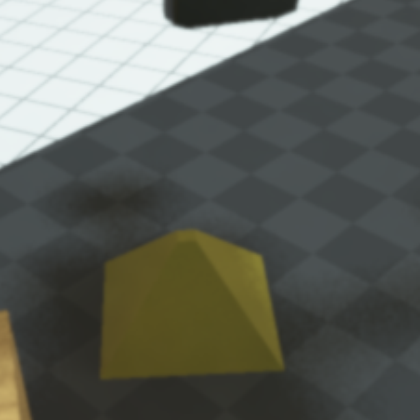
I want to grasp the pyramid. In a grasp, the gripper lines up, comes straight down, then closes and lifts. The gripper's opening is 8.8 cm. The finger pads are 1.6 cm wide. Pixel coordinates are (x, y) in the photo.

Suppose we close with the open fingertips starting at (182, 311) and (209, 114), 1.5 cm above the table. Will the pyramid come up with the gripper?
No
